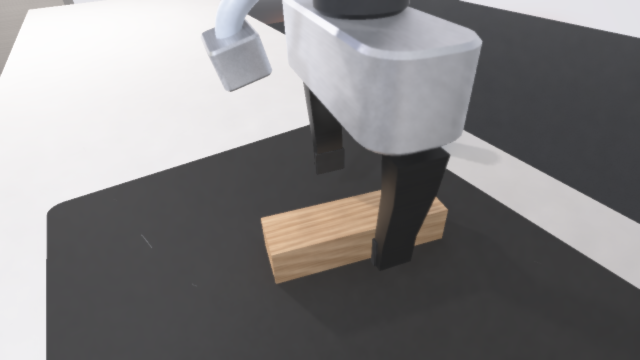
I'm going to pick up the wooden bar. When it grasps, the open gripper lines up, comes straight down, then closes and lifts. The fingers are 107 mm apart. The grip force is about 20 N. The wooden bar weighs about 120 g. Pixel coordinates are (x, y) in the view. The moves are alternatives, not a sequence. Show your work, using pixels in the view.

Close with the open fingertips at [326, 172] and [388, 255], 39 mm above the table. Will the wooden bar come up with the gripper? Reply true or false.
Way in: clear.
Between the pads: nothing. They close 7 mm short of it.
Answer: false

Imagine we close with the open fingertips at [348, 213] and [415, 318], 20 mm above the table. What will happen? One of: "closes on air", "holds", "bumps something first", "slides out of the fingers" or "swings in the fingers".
Way in: a finger hits the wooden bar at [332, 203].
Answer: bumps something first

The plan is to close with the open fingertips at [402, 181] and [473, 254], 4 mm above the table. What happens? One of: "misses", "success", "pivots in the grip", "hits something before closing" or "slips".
Way in: clear.
The fingers overlap it by 28 mm from their tips.
Width at the pads: 41 mm
Once gripped, the pads press on it head-on.
Weight: about 120 g
Center of mass: [354, 228], 72 mm horizontally from the middle of where it's gripped
The pads can hold that.
Answer: success
